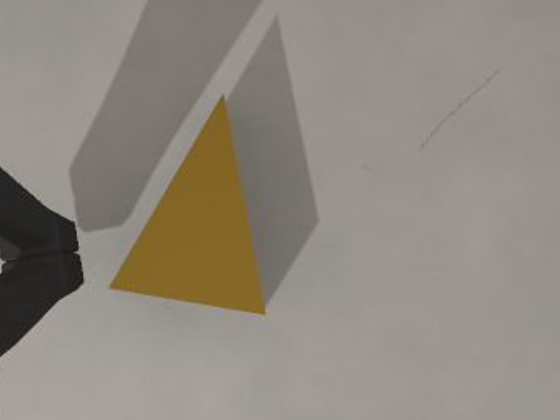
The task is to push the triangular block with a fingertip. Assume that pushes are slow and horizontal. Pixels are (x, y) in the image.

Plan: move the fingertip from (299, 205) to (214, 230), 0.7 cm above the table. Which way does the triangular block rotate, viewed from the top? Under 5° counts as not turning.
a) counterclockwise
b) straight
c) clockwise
b
